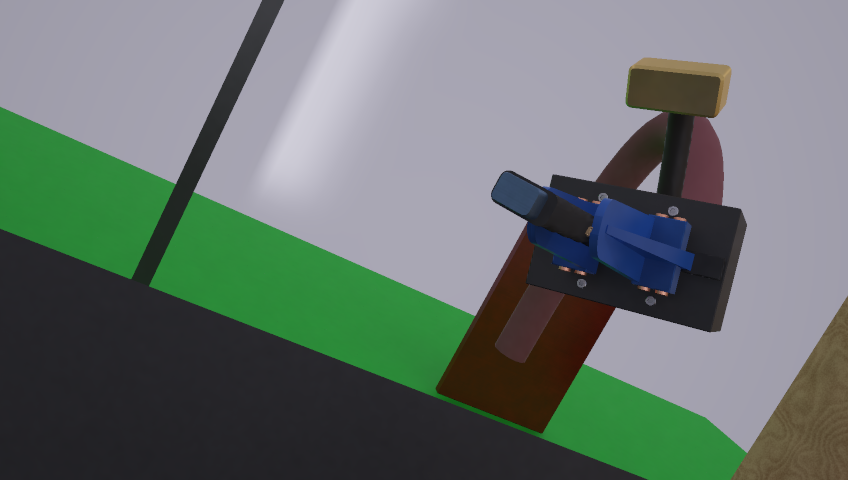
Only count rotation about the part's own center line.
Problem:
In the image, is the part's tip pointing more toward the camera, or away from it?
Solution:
Toward
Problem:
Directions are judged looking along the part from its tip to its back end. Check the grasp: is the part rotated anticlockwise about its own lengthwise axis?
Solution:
No
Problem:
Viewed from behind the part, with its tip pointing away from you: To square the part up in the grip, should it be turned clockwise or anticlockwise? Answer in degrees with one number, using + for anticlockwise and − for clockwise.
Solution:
-16
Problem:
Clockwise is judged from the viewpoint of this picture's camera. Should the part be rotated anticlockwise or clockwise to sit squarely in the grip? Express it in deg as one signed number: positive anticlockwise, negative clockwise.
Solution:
16
